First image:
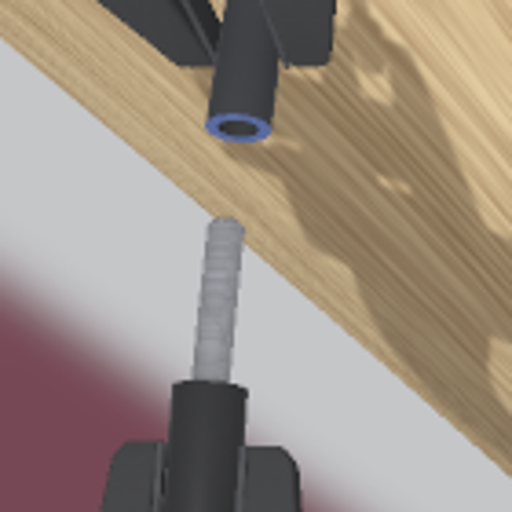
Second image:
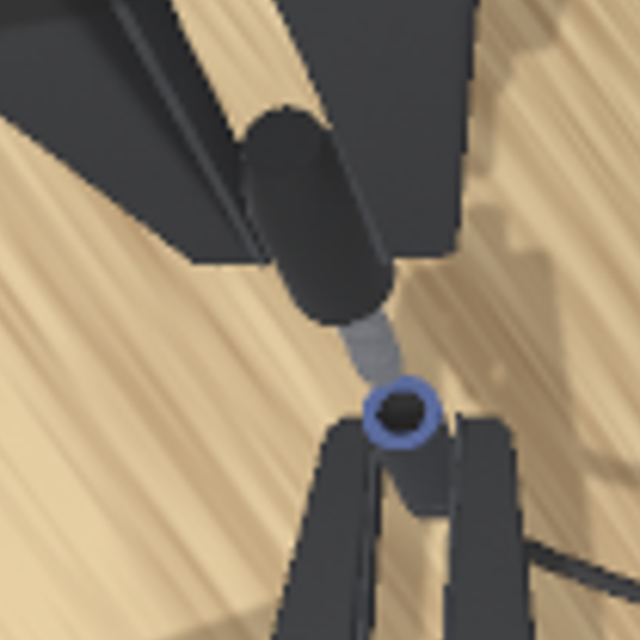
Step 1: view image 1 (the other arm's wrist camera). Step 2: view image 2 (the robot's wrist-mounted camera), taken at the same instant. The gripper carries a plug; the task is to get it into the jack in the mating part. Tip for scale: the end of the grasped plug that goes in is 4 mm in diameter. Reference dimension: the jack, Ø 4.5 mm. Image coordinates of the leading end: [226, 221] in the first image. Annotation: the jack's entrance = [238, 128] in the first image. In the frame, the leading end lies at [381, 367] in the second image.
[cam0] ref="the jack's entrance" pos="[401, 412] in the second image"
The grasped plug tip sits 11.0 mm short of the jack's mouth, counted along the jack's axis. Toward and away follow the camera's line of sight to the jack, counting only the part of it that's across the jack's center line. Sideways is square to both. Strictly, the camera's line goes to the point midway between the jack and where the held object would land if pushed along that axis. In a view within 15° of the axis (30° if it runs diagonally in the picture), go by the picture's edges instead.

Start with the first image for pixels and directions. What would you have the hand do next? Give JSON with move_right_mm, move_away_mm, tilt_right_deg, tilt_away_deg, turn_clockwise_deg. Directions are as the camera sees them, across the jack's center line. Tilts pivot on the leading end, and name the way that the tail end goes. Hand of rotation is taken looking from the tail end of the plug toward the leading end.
{"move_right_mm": 0.0, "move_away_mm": 0.0, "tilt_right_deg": 0, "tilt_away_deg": 0, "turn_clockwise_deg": 0}
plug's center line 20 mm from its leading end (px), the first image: [208, 406]
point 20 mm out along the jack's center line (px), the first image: [218, 302]
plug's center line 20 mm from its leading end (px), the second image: [337, 266]
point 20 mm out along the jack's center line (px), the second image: [363, 326]
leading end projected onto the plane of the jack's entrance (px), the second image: [401, 412]
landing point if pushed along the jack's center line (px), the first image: [238, 128]
